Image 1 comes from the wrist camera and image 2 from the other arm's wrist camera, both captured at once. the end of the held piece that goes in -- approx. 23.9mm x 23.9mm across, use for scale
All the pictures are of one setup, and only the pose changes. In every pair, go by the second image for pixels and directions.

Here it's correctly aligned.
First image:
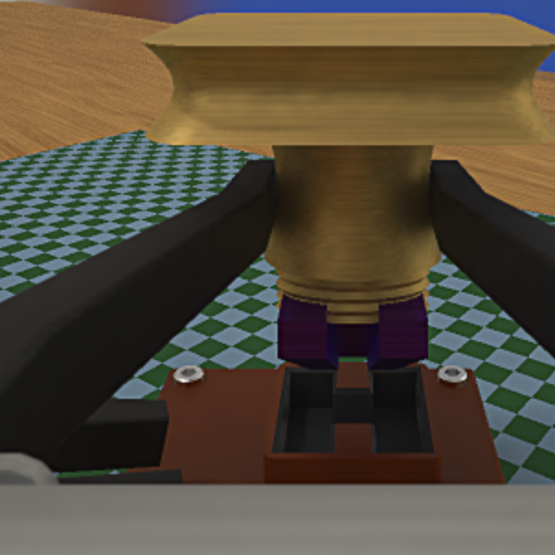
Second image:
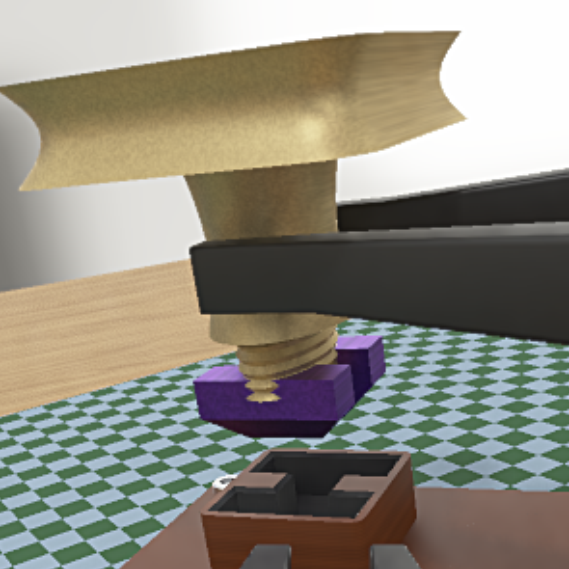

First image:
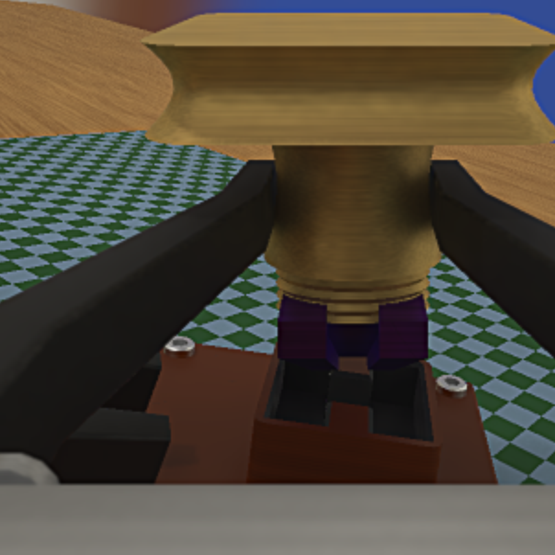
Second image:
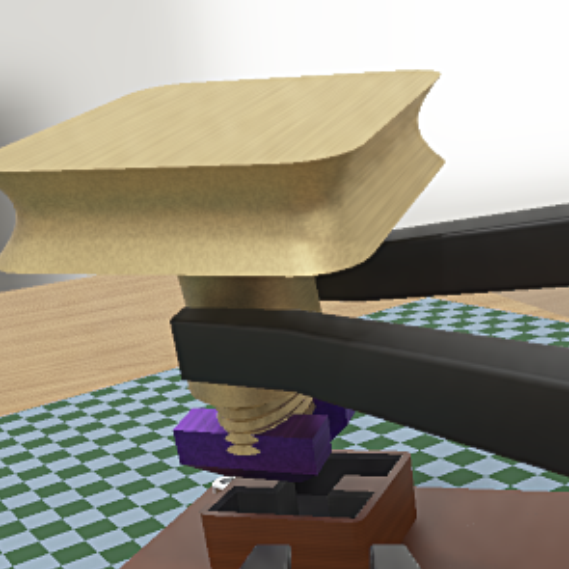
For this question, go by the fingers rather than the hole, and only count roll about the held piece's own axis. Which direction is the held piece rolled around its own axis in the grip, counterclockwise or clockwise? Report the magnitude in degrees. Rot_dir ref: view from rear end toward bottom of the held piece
0.0°
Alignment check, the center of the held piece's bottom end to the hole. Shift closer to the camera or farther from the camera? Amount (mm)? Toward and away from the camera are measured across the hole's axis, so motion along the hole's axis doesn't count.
Closer, 1.9 mm
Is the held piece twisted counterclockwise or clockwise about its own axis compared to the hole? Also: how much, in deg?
Counterclockwise, 2.0°

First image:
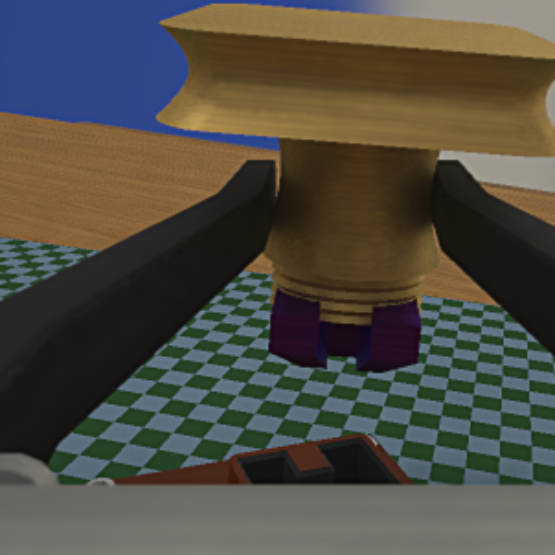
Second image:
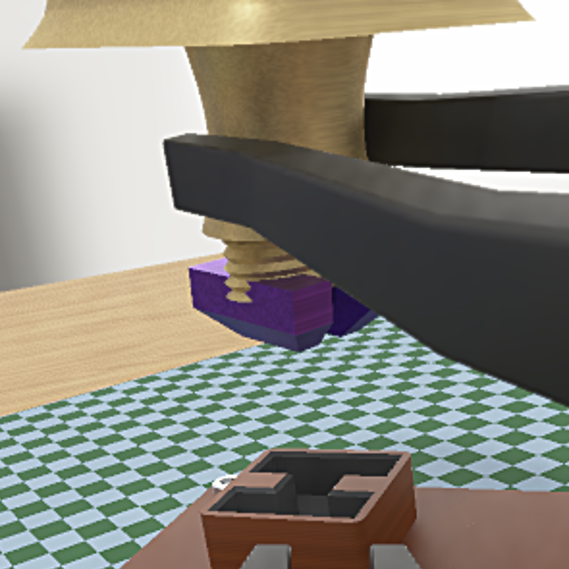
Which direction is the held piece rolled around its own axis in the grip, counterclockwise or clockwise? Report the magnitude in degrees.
Clockwise, 0.2°
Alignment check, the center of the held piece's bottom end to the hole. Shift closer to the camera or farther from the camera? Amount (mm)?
Farther, 0.9 mm
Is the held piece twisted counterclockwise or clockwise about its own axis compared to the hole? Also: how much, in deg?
Clockwise, 24.1°
